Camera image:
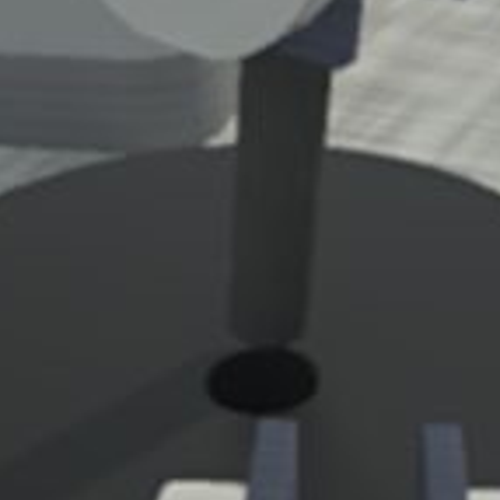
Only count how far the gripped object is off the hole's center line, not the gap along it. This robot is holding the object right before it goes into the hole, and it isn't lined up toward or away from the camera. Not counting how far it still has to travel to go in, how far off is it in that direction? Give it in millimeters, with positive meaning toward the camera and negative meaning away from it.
-4 mm
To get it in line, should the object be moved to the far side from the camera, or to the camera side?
To the camera side, 4 mm.
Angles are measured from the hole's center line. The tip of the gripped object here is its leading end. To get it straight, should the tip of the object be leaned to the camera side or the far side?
Lean it 2° to the camera side.
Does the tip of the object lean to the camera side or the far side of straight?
It leans to the far side, by 2°.
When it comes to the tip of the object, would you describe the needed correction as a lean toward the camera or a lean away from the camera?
Toward
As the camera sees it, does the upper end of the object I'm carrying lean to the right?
Yes
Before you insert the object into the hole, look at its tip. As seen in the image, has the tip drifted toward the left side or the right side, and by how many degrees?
The left side, 6 degrees
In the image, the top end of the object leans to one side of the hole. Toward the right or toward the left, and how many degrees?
Toward the right, 6°
